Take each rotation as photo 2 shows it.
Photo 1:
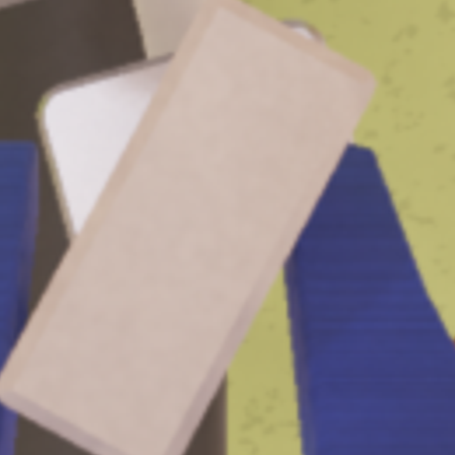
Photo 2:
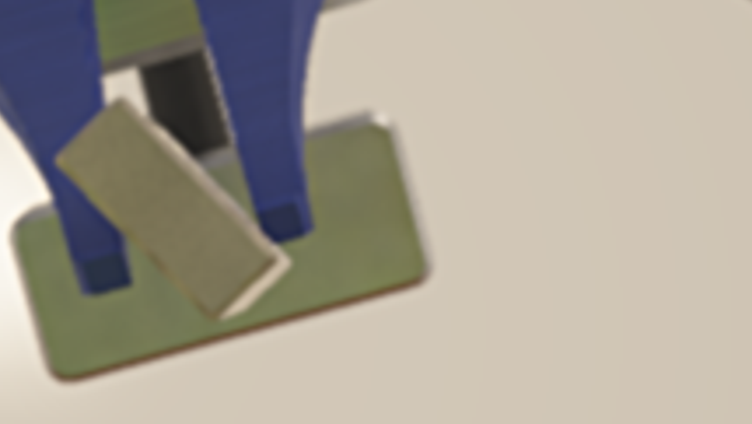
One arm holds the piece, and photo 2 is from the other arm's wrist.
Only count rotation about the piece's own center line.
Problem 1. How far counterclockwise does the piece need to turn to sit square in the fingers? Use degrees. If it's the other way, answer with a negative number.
-29
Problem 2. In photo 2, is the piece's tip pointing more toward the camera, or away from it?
toward
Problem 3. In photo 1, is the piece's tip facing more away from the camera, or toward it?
away
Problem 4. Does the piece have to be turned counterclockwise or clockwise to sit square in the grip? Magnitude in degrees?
29° clockwise
